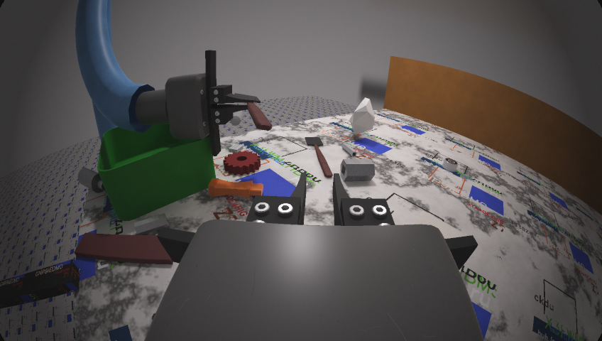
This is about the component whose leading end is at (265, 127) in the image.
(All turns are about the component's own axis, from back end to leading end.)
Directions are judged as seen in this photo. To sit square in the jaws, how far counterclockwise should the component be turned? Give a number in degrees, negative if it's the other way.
12
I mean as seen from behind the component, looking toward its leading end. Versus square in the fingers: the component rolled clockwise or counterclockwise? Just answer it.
counterclockwise
